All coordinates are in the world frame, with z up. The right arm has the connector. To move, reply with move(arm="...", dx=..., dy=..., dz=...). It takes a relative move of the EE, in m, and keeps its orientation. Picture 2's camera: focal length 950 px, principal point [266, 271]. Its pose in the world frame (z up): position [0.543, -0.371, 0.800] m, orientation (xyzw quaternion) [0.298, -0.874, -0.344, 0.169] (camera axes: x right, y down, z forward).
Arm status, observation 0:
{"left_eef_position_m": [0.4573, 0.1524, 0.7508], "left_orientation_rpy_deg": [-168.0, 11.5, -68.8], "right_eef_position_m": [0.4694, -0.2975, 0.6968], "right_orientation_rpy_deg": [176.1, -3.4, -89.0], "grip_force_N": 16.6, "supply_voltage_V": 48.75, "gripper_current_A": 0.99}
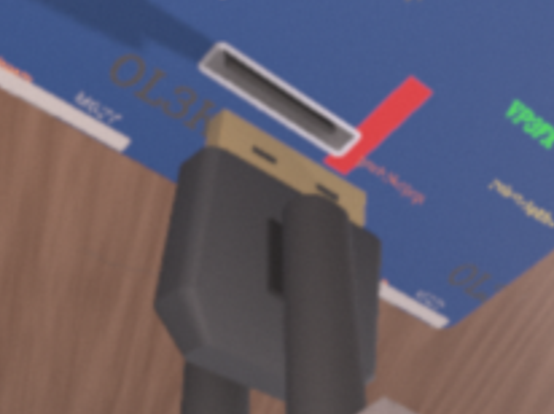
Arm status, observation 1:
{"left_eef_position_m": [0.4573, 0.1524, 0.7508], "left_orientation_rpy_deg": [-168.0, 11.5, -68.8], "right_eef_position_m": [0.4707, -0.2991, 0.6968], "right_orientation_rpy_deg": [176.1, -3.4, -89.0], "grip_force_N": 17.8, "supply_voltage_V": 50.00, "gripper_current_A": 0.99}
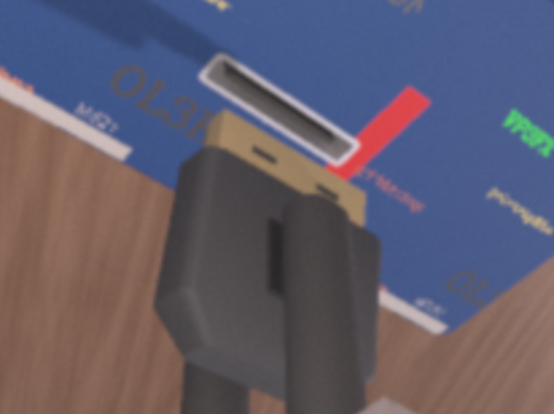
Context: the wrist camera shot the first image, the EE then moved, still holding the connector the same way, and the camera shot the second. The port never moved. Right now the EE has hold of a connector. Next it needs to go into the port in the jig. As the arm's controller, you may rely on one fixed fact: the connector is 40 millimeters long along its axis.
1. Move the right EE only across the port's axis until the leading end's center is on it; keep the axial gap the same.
move(arm="right", dx=0.0000, dy=0.0001, dz=0.0000)
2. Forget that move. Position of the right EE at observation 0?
[0.4694, -0.2975, 0.6968]
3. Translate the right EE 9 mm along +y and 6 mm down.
move(arm="right", dx=0.0000, dy=0.0090, dz=-0.0060)
